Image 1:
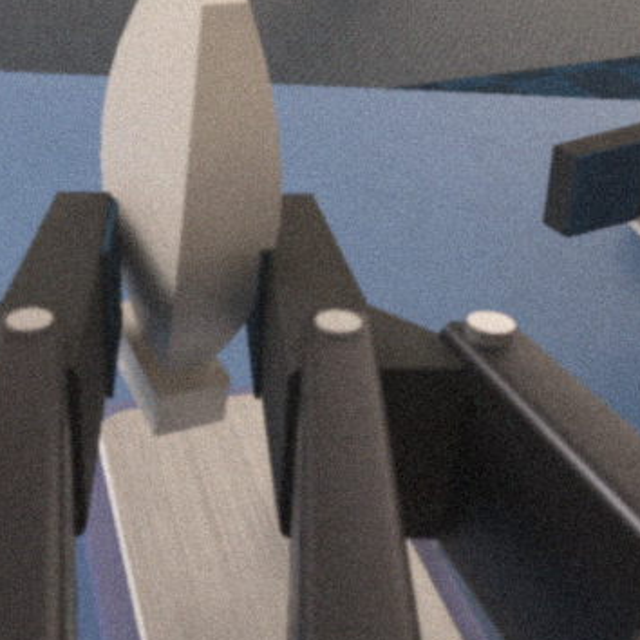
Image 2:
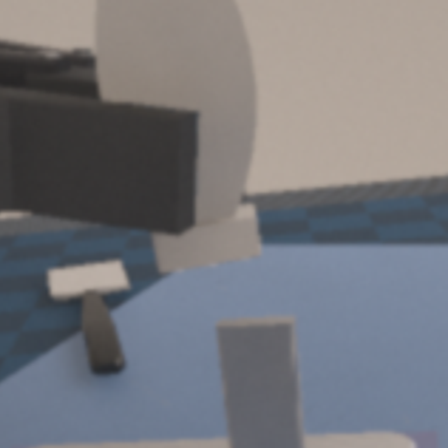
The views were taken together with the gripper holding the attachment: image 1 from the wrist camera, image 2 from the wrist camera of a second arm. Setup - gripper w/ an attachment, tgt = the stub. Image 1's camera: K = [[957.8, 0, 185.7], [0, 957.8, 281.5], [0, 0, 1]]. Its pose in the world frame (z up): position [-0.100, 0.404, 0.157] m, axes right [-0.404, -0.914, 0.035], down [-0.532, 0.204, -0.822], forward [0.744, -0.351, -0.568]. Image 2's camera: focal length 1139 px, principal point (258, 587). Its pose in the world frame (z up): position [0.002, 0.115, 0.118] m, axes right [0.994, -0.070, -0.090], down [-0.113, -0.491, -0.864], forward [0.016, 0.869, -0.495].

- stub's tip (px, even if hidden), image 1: (343, 322)
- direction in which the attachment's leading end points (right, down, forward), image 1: [-0.09, 0.79, 0.61]
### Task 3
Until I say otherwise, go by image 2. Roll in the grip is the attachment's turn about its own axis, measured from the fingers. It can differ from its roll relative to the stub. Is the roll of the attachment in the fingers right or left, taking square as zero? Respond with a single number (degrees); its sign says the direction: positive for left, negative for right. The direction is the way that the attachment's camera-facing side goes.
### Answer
-22
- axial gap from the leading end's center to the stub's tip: 0.34 cm
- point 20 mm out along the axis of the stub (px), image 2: (245, 209)
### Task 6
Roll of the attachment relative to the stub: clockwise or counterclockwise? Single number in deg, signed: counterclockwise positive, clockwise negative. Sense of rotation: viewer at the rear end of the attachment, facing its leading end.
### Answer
9
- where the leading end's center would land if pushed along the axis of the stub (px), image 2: (212, 274)
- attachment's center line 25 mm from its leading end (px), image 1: (176, 250)
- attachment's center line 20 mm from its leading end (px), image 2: (192, 159)
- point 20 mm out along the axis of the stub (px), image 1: (358, 224)
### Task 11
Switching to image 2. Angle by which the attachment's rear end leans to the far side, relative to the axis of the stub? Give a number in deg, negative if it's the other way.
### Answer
-1
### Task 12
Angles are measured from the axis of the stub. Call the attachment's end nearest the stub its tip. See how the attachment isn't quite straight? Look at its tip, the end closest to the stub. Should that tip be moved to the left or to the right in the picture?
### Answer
Left
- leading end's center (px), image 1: (164, 381)
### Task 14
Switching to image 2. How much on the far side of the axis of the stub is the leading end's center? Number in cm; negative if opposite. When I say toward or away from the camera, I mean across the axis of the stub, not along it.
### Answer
3.68
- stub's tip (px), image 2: (255, 321)
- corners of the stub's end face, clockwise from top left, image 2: (218, 319), (296, 315), (294, 322), (214, 327)
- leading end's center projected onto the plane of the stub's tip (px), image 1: (163, 397)
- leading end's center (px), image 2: (210, 258)
